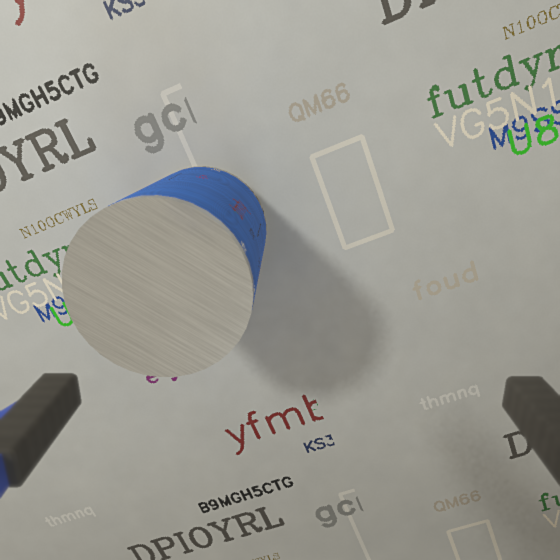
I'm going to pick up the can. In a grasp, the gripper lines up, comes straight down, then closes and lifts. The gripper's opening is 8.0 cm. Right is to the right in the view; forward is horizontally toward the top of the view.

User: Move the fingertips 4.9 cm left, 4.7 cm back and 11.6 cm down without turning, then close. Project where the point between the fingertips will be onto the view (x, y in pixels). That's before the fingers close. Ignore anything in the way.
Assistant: (180, 340)

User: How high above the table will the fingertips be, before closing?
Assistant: 8.7 cm

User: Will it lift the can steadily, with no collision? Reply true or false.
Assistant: false

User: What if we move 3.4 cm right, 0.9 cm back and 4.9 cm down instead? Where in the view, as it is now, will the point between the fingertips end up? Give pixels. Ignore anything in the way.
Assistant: (407, 326)

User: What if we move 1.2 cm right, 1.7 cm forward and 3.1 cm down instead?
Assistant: (339, 257)

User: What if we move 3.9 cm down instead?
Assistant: (290, 310)

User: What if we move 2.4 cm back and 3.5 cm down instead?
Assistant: (289, 398)

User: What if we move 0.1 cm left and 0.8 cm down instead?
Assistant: (287, 369)

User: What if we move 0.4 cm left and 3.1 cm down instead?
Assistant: (275, 322)
